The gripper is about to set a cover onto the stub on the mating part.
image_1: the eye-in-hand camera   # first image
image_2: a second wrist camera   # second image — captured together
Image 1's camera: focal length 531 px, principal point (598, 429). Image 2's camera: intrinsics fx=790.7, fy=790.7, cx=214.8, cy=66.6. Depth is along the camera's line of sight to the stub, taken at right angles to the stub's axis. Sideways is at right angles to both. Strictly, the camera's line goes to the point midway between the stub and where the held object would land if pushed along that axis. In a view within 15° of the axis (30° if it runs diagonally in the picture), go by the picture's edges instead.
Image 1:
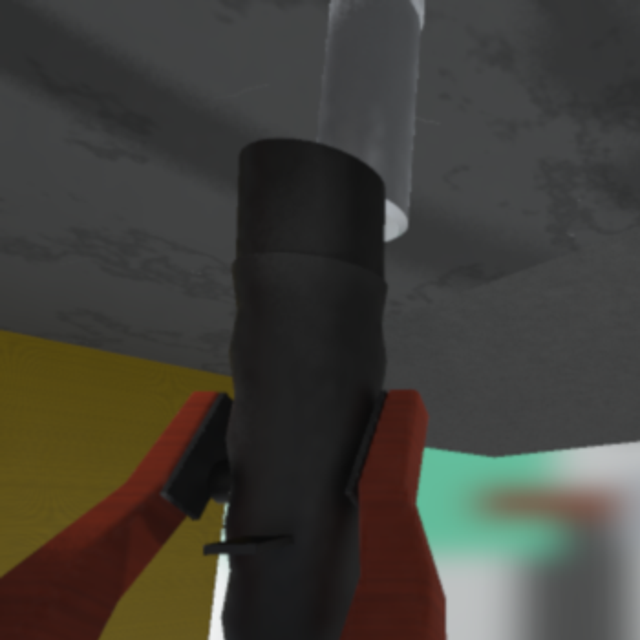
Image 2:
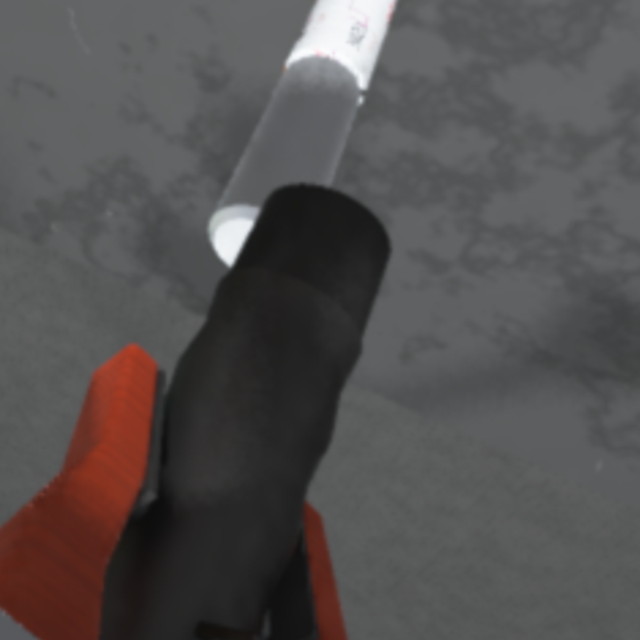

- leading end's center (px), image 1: (316, 176)
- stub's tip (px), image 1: (360, 223)
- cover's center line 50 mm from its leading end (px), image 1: (311, 423)
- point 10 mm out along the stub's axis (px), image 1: (356, 261)
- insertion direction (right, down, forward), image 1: [-0.01, -0.98, 0.18]
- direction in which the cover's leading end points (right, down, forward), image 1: [-0.02, -1.00, 0.06]
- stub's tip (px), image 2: (253, 250)
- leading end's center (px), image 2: (325, 230)
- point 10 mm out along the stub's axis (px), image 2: (238, 286)
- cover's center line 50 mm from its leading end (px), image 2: (219, 478)
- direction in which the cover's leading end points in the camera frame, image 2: [0.41, -0.61, 0.68]
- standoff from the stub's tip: 2.3 mm
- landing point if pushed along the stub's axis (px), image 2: (328, 222)
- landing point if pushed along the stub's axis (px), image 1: (317, 166)

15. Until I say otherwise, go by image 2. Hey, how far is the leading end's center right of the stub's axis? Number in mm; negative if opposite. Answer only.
12.1

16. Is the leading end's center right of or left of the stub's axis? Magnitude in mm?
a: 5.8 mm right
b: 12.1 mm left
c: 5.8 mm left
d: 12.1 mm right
d

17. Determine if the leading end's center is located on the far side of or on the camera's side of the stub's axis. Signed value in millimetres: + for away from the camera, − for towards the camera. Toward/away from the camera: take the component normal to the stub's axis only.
-16.6

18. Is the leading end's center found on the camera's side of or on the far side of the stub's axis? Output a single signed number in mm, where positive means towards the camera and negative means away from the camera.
16.6

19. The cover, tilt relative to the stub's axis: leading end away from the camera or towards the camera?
towards

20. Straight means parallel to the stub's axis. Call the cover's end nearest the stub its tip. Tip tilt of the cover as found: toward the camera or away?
As found, the tip is tilted 6° toward the camera.

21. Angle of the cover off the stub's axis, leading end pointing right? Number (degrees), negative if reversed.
4

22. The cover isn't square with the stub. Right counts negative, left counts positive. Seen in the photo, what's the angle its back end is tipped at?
4°
